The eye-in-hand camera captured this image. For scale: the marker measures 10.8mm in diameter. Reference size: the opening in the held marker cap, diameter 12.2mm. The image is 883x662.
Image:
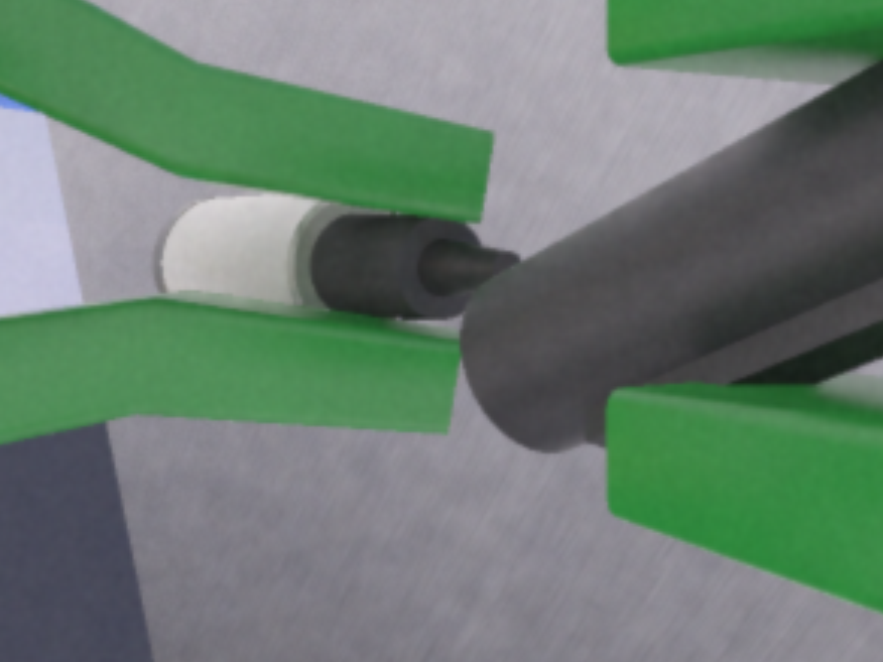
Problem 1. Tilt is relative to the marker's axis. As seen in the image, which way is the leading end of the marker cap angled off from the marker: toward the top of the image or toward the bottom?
bottom
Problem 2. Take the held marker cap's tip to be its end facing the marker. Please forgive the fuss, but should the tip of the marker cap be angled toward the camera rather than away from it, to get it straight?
No
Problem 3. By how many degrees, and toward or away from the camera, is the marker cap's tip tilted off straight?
5.7 degrees, toward the camera.
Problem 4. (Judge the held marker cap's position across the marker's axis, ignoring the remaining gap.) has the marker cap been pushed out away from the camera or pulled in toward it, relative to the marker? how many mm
pulled in toward the camera, 5.5 mm
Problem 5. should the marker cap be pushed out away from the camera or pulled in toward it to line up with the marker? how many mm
pushed out away from the camera, 5.5 mm
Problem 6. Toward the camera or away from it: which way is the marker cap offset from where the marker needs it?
Toward
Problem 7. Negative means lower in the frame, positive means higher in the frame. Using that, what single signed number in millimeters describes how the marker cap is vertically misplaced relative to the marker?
-7.4 mm
